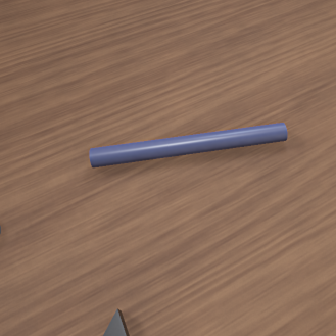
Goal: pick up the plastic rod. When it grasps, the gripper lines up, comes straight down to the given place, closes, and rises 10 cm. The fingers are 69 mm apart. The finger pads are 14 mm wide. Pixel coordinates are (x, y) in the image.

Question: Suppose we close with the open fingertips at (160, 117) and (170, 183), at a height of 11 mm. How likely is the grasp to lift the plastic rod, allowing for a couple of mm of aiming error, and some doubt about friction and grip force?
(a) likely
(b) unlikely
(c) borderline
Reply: c
